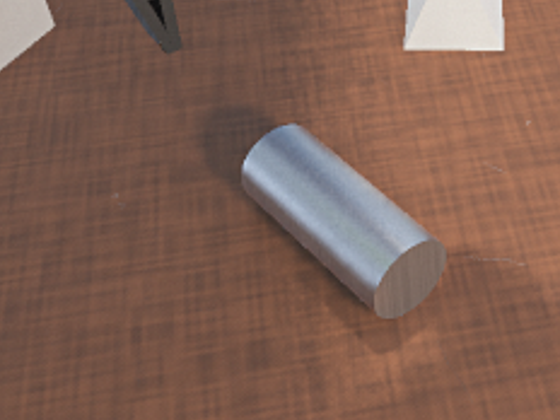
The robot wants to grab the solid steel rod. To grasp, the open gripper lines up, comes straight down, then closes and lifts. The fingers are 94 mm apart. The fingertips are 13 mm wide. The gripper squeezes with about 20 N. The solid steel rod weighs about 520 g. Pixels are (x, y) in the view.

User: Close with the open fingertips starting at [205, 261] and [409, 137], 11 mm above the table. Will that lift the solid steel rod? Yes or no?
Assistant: Yes
